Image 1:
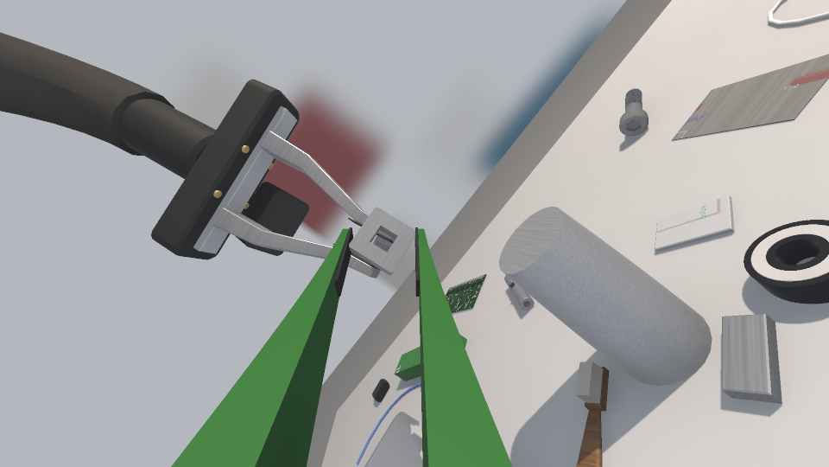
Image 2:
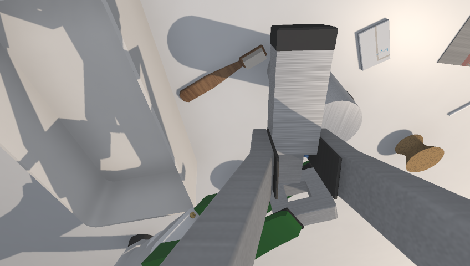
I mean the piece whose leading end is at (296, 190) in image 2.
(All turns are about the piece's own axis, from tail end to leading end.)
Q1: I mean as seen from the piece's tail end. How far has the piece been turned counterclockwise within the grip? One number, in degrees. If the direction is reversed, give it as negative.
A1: -30
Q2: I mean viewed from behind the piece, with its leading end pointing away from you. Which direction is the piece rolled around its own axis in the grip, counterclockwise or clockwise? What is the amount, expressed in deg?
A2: clockwise, 30°
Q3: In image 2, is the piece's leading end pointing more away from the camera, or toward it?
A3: toward
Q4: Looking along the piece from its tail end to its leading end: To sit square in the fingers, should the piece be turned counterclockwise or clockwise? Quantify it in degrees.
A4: counterclockwise, 30°
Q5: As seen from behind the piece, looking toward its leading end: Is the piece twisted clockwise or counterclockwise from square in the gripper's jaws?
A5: clockwise
